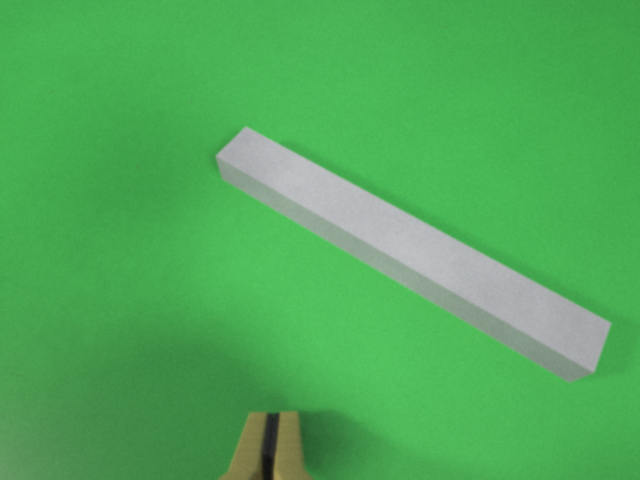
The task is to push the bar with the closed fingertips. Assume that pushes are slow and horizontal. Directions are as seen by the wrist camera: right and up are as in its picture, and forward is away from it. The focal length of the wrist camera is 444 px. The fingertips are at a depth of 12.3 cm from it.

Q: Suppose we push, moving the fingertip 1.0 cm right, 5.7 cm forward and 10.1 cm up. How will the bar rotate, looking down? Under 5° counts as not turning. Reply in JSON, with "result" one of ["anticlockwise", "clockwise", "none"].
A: {"result": "clockwise"}
